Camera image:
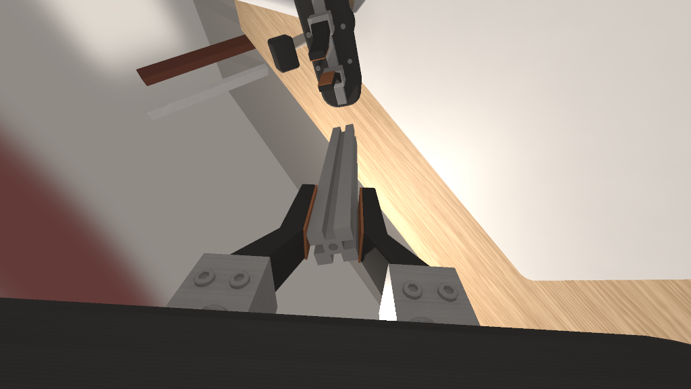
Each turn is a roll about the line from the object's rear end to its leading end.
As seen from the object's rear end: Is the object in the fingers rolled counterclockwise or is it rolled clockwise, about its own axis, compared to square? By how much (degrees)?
counterclockwise, 15.3°
